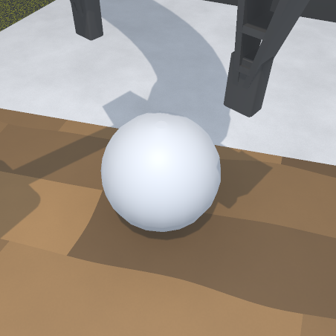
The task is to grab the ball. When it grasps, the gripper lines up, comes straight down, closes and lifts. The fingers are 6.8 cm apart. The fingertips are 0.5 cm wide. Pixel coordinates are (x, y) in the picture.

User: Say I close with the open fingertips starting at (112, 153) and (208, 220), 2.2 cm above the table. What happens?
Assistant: It's held firmly, and lifts cleanly.
